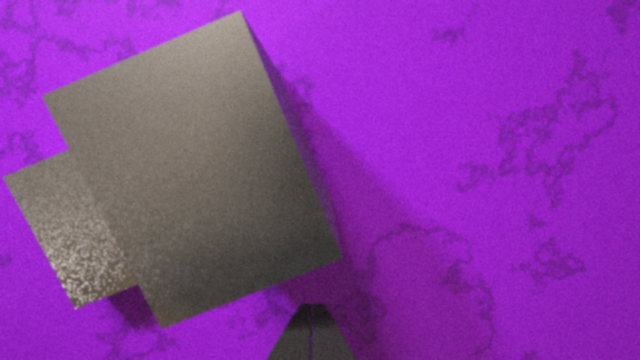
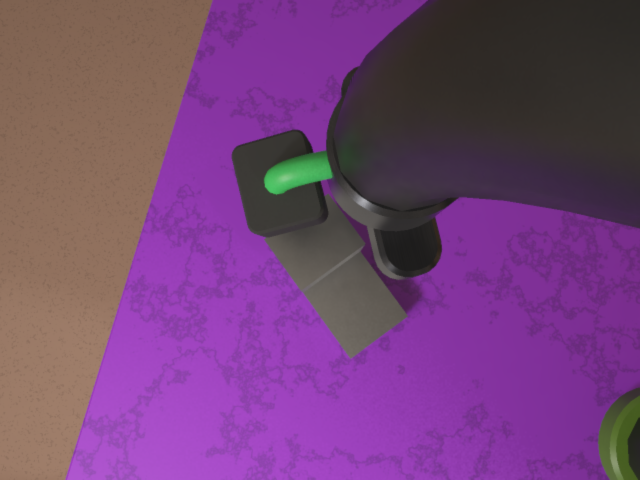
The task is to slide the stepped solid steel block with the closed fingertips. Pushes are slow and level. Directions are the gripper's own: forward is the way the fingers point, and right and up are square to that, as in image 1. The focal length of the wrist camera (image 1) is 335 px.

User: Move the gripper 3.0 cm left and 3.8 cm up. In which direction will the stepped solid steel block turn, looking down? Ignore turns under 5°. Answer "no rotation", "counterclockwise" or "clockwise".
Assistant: no rotation

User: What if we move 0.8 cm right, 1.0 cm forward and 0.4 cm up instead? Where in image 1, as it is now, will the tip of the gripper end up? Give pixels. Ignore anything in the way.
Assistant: [334, 298]
